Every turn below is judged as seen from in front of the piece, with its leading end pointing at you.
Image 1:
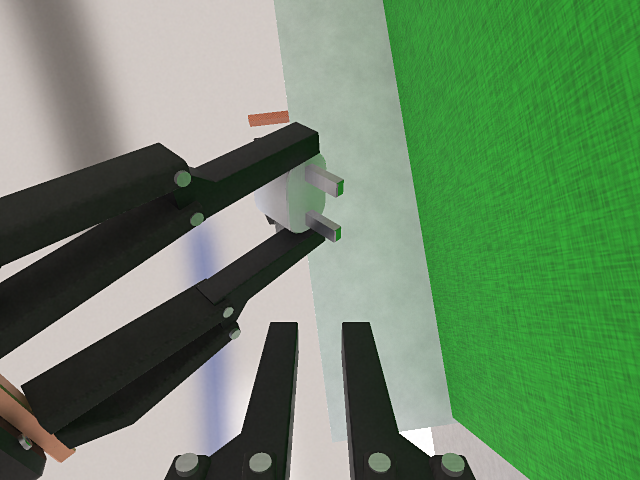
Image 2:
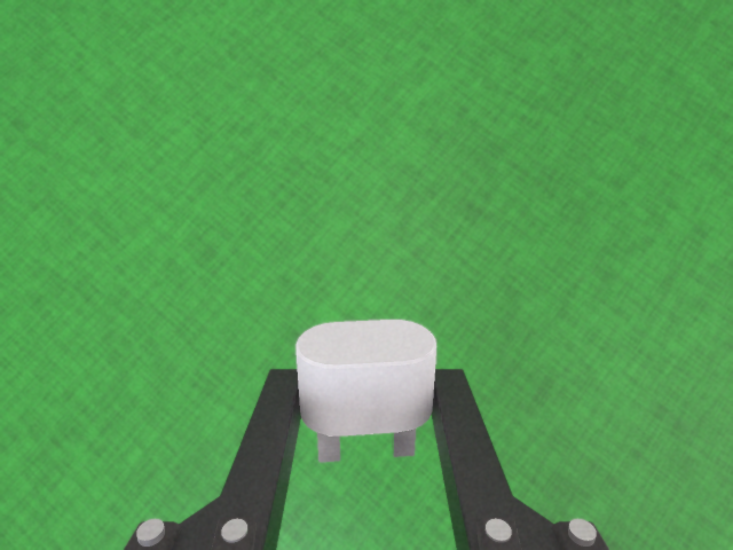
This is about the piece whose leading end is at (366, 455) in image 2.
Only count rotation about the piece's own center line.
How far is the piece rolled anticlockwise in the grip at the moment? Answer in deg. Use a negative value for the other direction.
-5.5
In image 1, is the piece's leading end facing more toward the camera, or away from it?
toward
